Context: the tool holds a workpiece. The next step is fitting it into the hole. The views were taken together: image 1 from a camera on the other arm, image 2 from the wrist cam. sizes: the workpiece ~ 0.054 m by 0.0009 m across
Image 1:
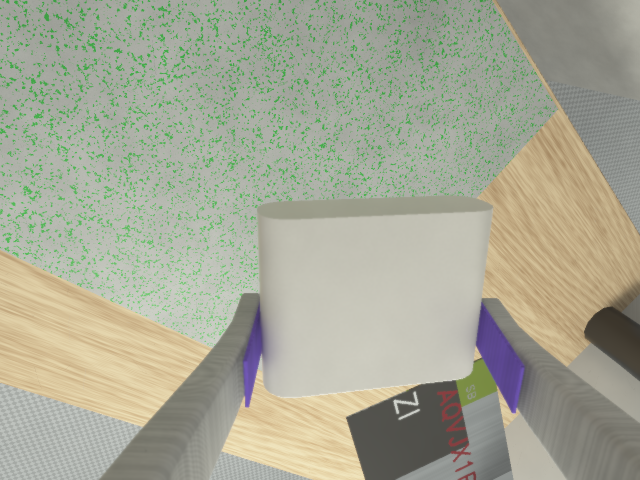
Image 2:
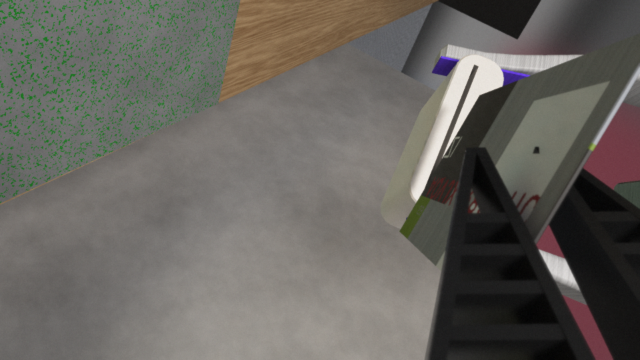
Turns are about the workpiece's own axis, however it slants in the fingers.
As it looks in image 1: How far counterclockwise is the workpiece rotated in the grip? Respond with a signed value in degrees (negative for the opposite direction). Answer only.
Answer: +30.5

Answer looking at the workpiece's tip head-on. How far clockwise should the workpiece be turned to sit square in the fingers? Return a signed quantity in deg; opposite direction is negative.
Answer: +30.5

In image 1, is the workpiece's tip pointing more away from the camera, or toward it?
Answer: toward

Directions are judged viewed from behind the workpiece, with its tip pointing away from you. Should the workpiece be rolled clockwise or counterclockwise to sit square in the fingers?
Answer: counterclockwise
